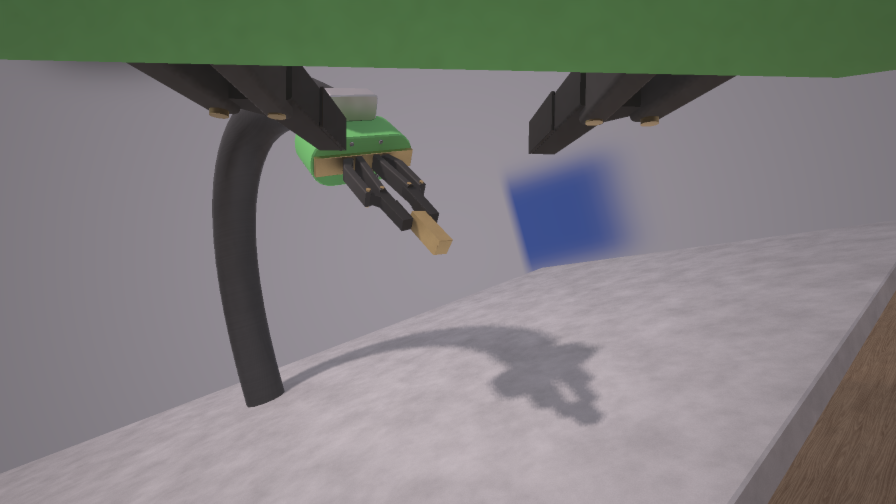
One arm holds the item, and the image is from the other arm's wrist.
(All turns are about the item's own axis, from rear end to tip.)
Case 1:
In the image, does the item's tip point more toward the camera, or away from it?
toward
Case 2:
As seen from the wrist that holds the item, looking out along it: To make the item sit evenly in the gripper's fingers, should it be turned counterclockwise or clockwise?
clockwise
